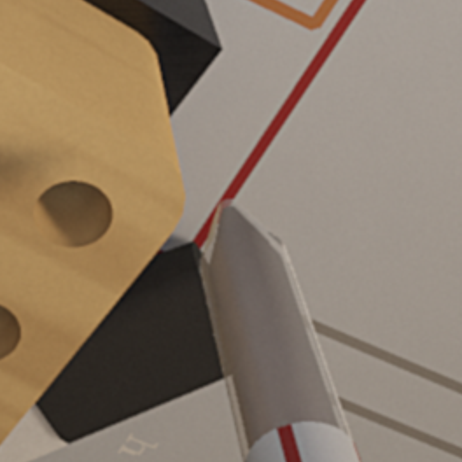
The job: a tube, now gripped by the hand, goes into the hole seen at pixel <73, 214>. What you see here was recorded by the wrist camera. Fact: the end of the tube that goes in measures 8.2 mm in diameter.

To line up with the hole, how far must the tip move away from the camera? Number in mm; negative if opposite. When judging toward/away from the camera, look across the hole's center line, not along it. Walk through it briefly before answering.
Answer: Tip at (228, 207), hole at (73, 214)
Gap along the axis ≈ 11.0 mm
Pushed straight in, it lands at (210, 142)
Its miss has a component of 53.3 px nearer to the camera
Scale that way ≈ 7.54 px/mm
Offset = 53.3 / 7.54 = 7.1 mm
Final answer: 7.1

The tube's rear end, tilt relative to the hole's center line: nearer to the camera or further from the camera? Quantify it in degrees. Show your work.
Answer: Tip at (228, 207)
20 mm back along its center line: (277, 382)
If it were straight, that would be at (273, 372)
The difference has a component of 11.5 px further from the camera
At about 9.85 px/mm, that's 11.5 / 9.85 = 1.2 mm
Its rear end leans asin(1.2 / 20) = 3° that way, so its tip points nearer to the camera
Final answer: Further, 3°

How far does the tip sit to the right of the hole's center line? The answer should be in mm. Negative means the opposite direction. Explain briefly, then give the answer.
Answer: Tip at (228, 207), hole at (73, 214)
Gap along the axis ≈ 11.0 mm
Pushed straight in, it lands at (210, 142)
Its miss has a component of 145.9 px to the right
Scale that way ≈ 8.84 px/mm
Offset = 145.9 / 8.84 = 16.5 mm
Final answer: 16.5
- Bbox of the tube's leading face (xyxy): [217, 199, 238, 215]
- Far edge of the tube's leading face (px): (228, 215)
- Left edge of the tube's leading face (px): (217, 208)
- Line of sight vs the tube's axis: 42°
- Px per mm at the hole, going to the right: 8.7
